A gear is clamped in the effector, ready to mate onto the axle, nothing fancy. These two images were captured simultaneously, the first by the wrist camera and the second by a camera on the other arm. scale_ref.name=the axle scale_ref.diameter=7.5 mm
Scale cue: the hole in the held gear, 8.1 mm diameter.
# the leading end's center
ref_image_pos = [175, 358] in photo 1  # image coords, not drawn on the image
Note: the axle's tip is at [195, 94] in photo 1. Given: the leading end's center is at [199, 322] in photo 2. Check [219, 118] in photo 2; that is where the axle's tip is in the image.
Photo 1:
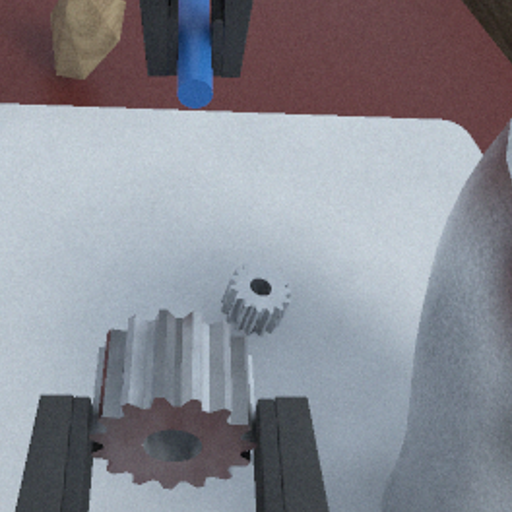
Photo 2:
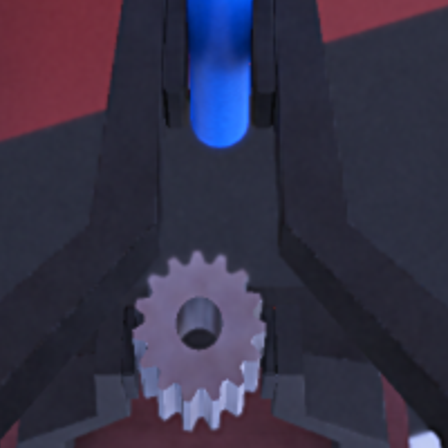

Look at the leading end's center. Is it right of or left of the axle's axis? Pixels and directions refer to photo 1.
left
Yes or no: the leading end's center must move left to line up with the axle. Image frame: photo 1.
no
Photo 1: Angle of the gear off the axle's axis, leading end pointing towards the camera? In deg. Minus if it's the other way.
0
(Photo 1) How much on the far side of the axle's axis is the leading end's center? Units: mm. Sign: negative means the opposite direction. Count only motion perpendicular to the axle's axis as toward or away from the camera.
-0.4
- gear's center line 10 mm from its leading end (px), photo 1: [173, 418]
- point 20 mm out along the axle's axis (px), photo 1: [196, 155]
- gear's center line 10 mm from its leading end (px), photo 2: [199, 344]
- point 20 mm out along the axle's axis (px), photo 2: [219, 190]
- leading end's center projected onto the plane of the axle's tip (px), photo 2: [192, 121]
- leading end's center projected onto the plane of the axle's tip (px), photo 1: [178, 92]
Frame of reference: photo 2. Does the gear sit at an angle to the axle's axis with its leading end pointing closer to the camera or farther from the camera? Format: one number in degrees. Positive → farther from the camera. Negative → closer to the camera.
0
